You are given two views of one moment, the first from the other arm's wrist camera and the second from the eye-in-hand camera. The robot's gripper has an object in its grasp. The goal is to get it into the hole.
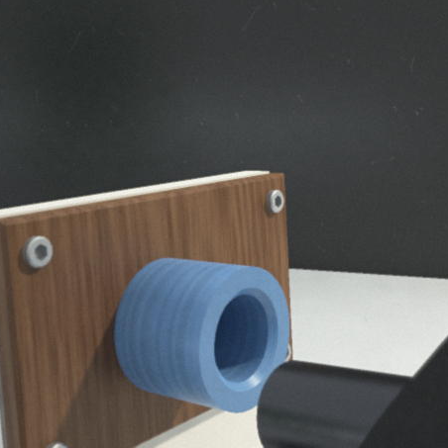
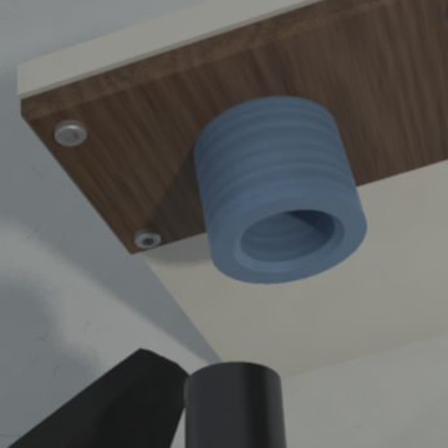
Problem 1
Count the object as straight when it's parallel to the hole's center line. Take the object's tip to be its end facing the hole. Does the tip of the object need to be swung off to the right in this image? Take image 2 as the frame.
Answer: No.

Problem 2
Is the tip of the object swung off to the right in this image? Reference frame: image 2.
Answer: Yes.

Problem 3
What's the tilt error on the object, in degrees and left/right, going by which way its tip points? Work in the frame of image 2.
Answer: 6.4° right

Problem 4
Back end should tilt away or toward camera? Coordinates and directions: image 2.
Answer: away

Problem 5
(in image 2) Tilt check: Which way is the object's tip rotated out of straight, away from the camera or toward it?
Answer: The tip is rotated 3.5° away from the camera.

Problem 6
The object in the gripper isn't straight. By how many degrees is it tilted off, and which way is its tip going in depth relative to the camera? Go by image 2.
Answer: 3.5°, tip away from the camera

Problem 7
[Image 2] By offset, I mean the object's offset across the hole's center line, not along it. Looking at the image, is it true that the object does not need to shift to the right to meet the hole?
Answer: No

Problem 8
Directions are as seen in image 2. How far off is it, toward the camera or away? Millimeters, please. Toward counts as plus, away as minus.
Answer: -6.3 mm

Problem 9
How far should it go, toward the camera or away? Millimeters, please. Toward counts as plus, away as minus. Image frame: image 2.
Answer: +6.3 mm
